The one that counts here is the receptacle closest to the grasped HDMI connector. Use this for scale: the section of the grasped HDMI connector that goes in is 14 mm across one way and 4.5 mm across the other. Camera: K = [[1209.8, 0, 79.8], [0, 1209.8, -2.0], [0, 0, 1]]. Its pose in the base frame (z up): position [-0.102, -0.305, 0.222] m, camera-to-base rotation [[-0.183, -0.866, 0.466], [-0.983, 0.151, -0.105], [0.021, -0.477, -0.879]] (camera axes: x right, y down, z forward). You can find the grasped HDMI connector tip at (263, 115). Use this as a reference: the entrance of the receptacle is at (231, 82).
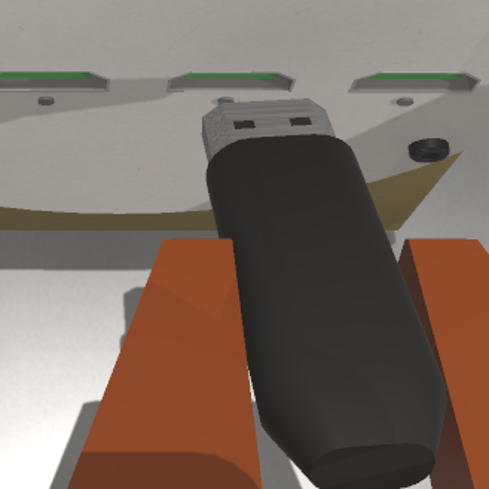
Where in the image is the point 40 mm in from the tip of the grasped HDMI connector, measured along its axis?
(353, 406)
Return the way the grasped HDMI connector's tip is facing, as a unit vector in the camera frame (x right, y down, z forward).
[-0.06, -0.54, 0.84]
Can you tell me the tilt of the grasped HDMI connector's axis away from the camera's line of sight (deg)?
40°
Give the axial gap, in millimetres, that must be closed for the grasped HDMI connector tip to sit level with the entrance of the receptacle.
7.1 mm
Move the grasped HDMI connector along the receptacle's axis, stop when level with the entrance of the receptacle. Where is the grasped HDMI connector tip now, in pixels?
(258, 58)
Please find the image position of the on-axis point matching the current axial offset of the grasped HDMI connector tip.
(235, 137)
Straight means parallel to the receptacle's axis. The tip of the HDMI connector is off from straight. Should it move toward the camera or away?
toward
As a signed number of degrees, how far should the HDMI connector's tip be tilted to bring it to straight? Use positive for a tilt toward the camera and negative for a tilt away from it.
+28°
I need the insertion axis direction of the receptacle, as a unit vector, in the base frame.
[0.98, -0.18, 0.00]
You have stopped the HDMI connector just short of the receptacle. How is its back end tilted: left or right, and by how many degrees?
Right, 7°
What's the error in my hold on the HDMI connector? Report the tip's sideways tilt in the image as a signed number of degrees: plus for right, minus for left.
-7°
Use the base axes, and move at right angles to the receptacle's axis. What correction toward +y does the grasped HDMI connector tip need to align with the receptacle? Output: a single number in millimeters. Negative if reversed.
2.2
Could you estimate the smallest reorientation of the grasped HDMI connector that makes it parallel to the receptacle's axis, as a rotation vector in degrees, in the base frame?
[-5, -28, -3]
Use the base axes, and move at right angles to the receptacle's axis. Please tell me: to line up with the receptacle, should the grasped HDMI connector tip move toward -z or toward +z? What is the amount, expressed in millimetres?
-z, 6.6 mm
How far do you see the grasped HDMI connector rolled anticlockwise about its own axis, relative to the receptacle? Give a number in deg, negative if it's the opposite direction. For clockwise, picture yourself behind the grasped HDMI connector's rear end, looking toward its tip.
1
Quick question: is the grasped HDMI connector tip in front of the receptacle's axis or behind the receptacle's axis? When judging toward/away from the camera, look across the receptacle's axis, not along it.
in front
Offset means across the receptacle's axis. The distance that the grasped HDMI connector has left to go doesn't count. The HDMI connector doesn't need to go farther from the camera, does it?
Yes, it does.
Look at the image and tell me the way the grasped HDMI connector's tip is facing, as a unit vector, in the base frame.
[0.87, -0.11, -0.48]
